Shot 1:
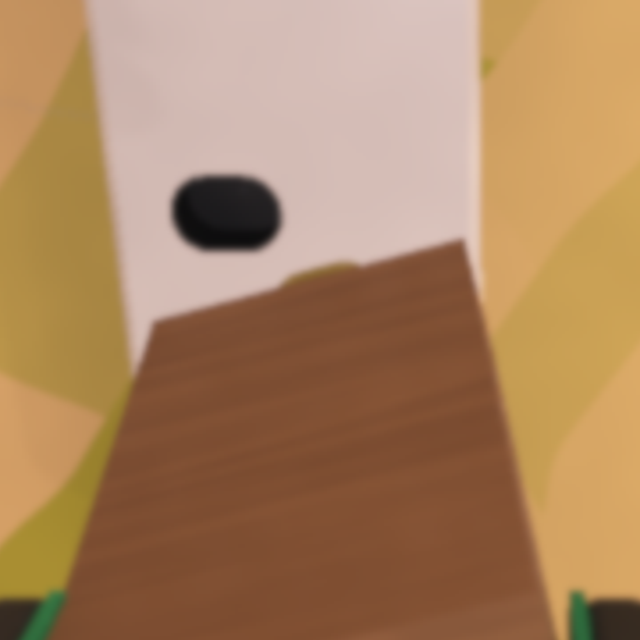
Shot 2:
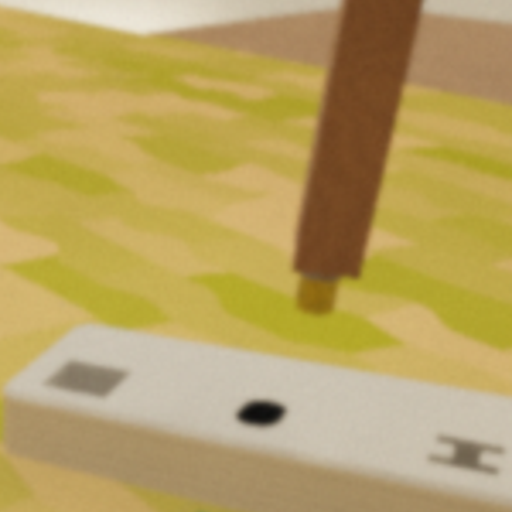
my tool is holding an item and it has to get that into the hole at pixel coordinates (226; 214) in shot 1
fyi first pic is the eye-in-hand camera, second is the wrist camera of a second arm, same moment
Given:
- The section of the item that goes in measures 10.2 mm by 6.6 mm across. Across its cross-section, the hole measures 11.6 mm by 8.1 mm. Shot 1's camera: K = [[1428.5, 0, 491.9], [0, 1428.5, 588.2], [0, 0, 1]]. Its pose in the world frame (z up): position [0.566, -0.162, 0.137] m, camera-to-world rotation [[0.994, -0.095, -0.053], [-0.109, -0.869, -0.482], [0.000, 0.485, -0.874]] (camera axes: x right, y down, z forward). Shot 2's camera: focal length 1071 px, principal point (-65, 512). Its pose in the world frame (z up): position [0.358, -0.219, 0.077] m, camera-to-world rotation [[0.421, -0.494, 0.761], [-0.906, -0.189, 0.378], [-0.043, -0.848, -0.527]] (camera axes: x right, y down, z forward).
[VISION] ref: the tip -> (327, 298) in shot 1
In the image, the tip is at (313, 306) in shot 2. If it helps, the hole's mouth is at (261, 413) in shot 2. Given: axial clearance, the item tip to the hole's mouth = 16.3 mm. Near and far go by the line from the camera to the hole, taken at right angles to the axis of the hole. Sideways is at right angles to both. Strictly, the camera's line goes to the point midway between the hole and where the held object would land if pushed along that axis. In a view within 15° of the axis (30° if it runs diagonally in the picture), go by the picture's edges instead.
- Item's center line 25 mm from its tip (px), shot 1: (322, 406)
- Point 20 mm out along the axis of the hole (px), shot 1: (190, 270)
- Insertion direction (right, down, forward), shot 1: [0.00, -0.49, 0.87]
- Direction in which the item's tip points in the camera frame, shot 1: [-0.08, -0.52, 0.85]
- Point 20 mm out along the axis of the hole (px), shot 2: (275, 305)
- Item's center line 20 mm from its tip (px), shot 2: (338, 190)
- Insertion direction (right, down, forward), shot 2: [0.04, 0.85, 0.53]
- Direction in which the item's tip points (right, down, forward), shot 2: [-0.03, 0.87, 0.48]
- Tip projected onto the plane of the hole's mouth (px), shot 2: (300, 391)
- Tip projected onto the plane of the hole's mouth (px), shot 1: (343, 250)
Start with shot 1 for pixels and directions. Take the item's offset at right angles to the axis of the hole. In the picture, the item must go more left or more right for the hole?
More left
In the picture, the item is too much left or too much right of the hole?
Too much right
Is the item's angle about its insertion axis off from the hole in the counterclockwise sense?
Yes.
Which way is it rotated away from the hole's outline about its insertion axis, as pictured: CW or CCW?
CCW
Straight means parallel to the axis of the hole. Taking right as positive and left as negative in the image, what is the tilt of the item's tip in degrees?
-5°
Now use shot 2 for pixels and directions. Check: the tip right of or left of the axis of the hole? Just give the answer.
Right
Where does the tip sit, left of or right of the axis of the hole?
Right
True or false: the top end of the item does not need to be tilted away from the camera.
True
